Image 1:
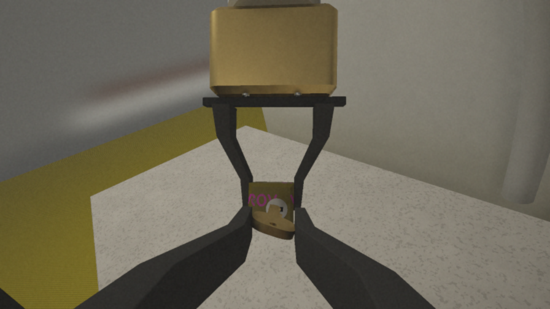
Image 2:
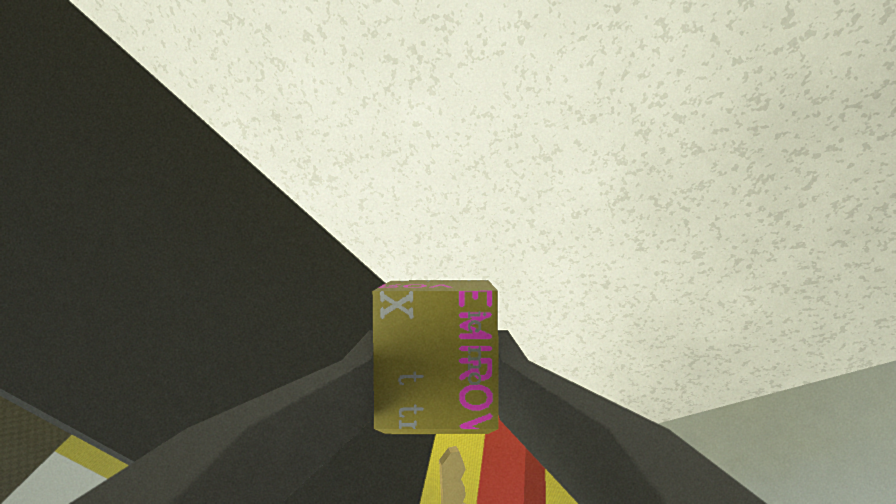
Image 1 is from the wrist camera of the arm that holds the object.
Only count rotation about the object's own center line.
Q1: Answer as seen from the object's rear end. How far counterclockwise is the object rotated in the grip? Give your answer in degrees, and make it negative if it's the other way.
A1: -17

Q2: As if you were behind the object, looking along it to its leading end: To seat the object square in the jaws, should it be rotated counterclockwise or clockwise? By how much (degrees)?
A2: 17° counterclockwise

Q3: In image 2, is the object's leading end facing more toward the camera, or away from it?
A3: toward

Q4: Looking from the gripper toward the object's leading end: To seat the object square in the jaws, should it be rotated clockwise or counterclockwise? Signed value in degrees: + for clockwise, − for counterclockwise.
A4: -17
